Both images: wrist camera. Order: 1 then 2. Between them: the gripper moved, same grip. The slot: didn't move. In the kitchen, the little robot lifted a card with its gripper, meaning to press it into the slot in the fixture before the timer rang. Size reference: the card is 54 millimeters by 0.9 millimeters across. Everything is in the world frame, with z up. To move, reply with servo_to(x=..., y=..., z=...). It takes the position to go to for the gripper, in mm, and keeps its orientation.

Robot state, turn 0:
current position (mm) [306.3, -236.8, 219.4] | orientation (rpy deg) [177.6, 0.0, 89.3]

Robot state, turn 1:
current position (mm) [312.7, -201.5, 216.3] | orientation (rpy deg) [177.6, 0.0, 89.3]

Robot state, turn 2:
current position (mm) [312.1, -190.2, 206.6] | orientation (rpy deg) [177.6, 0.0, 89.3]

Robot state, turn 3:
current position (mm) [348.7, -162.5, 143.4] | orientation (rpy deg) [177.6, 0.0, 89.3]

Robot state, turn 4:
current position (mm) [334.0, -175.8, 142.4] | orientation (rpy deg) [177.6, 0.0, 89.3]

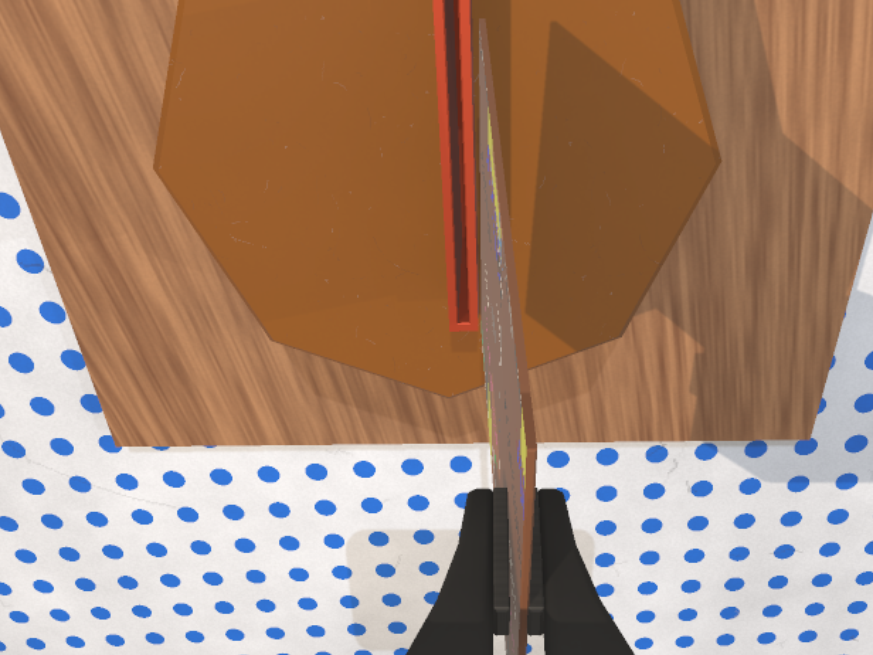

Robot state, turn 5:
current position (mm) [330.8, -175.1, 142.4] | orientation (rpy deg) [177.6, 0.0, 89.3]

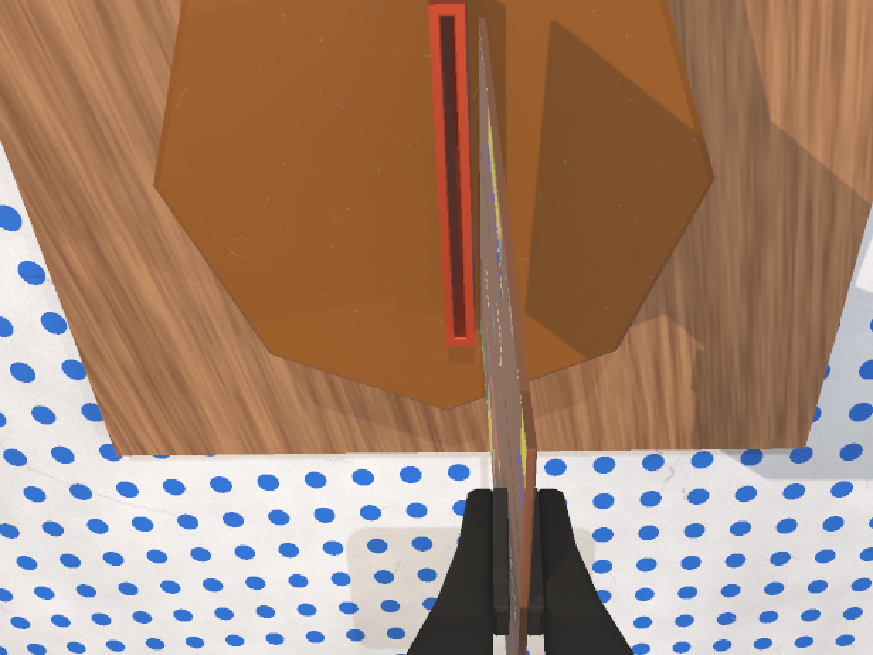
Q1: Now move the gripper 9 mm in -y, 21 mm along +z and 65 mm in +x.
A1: servo_to(x=395.8, y=-184.1, z=163.4)
